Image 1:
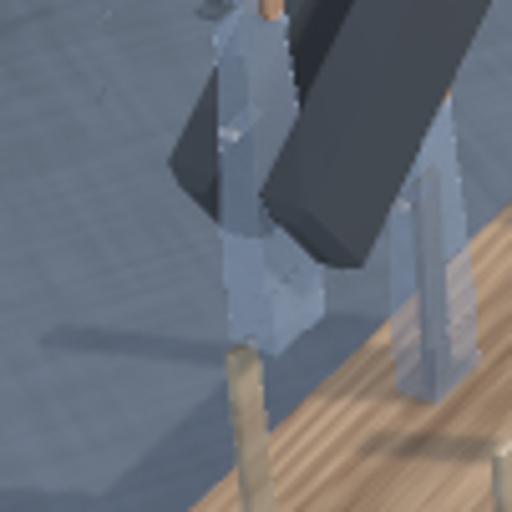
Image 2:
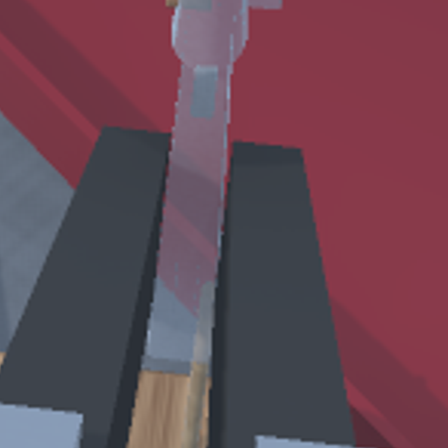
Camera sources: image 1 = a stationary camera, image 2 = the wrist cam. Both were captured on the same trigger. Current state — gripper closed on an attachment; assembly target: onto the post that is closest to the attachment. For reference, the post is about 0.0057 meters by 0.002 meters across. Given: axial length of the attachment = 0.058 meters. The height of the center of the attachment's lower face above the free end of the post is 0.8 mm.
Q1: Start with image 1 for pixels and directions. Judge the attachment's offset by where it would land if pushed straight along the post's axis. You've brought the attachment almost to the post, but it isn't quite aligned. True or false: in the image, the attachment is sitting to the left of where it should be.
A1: False
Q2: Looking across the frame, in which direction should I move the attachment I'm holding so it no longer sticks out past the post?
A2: To the left.
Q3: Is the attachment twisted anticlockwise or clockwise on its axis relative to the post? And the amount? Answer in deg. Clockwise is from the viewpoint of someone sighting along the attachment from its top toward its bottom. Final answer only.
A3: 0°
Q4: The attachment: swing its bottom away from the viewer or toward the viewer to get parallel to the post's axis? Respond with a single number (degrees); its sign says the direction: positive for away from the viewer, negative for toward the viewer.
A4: -1
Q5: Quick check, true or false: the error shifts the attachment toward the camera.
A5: False
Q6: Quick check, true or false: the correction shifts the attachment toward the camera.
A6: True
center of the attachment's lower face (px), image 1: (278, 326)
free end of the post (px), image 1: (240, 344)
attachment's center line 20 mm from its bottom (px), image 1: (266, 199)
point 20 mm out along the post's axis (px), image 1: (226, 215)
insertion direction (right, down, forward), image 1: [0.00, 0.78, 0.63]
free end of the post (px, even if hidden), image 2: (209, 298)
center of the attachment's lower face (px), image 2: (182, 322)
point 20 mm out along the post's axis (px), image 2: (224, 184)
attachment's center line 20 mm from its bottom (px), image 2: (193, 206)
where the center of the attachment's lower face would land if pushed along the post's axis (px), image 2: (182, 326)
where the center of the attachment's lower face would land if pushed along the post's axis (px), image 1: (279, 331)
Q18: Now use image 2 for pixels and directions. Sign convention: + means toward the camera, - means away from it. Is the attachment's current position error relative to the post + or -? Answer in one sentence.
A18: The error is +.
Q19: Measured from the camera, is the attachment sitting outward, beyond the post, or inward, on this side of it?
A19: Inward
